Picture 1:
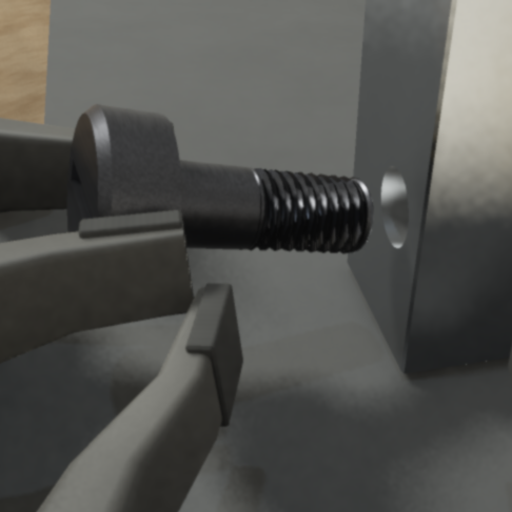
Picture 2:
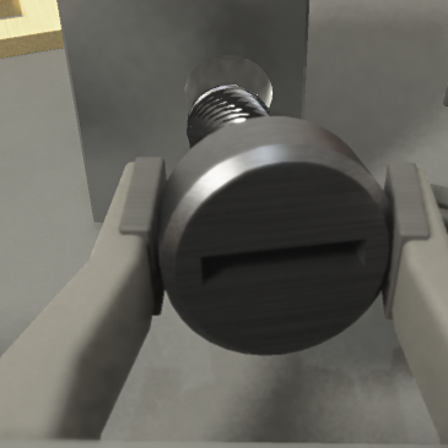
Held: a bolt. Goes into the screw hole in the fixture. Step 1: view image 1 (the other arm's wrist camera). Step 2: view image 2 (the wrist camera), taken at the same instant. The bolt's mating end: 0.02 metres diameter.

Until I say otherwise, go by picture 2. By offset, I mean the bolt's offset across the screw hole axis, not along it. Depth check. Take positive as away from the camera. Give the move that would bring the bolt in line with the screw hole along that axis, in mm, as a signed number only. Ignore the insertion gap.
-1.7

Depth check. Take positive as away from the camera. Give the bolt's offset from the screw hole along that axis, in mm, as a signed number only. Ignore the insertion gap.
+1.7

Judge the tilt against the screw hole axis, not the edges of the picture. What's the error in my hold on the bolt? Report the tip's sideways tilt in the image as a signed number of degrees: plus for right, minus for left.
-9°

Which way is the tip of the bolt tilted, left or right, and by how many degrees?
Left, 9 degrees

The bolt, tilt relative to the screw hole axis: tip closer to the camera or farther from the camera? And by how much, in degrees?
15° farther
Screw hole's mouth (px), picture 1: (394, 207)
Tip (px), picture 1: (354, 216)
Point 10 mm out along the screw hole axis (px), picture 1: (357, 210)
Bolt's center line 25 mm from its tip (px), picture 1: (264, 209)
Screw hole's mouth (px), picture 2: (228, 93)
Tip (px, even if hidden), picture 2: (227, 123)
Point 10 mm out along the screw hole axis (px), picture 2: (227, 115)
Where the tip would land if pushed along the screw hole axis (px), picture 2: (229, 99)
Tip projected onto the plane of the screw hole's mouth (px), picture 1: (393, 212)
